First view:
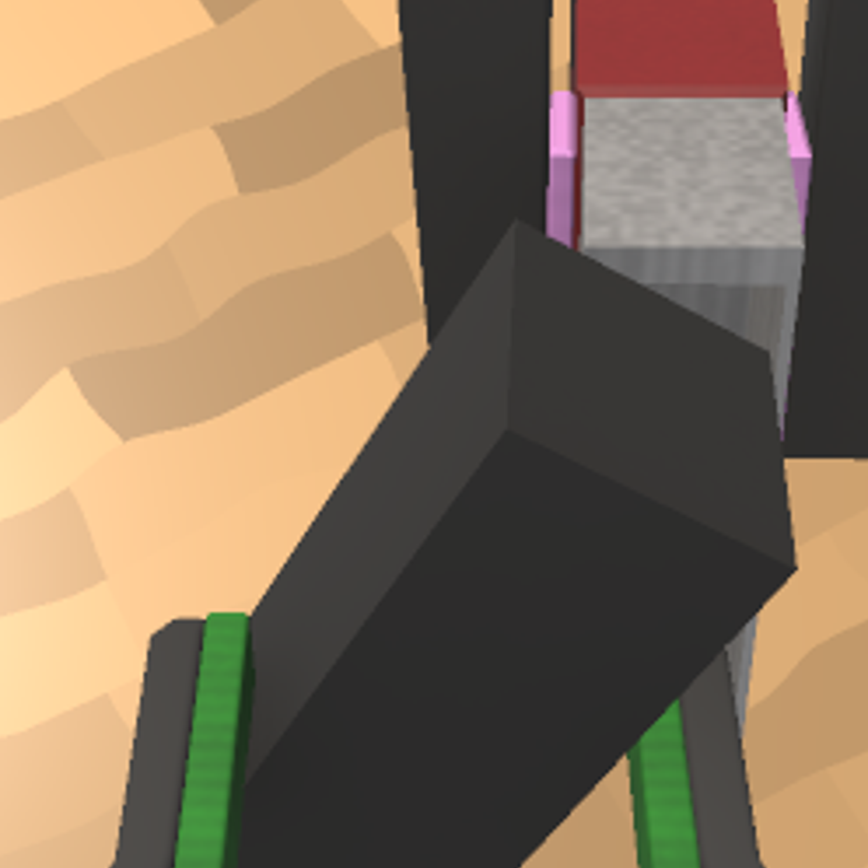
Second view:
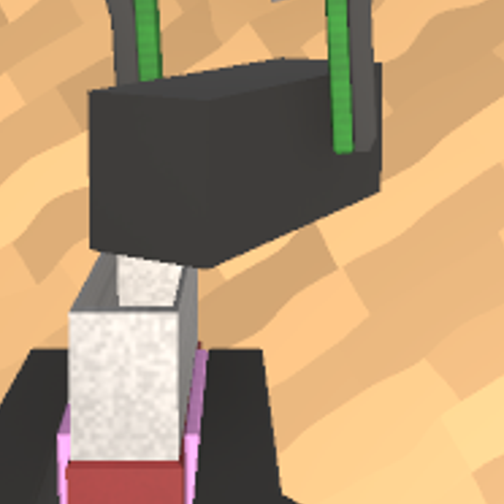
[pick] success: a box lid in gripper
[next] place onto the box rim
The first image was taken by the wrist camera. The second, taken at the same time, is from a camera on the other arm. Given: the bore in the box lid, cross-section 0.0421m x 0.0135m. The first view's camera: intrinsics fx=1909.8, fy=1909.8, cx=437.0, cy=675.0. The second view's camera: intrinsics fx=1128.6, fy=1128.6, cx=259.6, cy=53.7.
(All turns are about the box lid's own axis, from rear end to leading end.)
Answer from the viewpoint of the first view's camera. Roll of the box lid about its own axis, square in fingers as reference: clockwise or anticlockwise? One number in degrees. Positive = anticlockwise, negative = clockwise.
-29

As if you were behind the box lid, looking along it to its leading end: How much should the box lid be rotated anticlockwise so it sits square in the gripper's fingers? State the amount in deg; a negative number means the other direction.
29
